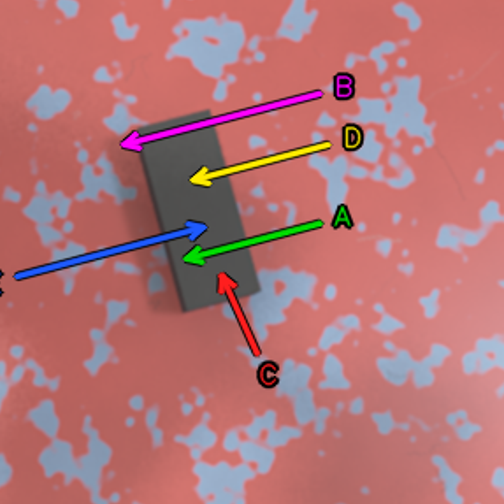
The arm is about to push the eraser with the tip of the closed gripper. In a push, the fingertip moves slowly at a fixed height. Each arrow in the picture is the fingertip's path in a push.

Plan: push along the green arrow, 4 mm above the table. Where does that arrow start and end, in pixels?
From (320, 223) to (186, 258)

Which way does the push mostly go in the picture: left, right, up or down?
left

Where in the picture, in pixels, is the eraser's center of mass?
(195, 213)

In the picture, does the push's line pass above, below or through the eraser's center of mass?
Below it

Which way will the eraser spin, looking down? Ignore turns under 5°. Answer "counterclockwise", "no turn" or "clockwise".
clockwise
